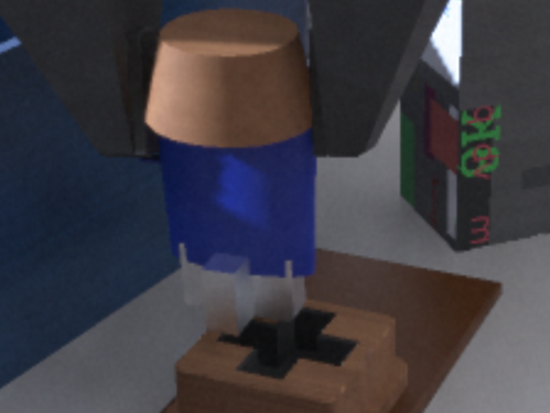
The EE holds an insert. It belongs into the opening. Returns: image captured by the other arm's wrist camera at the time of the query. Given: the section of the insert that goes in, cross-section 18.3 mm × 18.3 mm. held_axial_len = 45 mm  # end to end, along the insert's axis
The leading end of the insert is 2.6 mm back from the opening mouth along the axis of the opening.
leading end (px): (244, 305)
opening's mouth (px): (287, 340)
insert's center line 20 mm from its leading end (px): (238, 190)
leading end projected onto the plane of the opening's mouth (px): (245, 319)
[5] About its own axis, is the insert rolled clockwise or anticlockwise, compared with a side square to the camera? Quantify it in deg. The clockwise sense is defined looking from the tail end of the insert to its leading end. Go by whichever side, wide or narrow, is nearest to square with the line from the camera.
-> clockwise, 24°
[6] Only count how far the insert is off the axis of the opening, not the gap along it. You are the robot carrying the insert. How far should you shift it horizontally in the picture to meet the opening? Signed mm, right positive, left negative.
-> +6.3 mm
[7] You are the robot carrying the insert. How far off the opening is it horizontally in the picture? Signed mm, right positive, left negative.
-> -6.3 mm
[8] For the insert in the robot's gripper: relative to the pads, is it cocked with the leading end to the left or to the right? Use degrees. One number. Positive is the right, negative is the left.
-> -5
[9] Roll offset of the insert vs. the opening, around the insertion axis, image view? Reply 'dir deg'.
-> ccw 3
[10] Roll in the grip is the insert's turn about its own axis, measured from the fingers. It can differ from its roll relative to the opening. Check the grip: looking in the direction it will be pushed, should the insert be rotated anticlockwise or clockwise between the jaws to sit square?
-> It should be rotated anticlockwise between the jaws.
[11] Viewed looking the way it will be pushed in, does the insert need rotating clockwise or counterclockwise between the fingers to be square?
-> counterclockwise
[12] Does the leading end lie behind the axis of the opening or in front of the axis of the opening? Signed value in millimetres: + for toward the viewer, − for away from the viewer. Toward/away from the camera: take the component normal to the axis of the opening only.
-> -7.0
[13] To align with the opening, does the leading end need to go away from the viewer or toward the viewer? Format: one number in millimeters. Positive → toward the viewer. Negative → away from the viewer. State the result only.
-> +7.0
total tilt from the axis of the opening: 0°
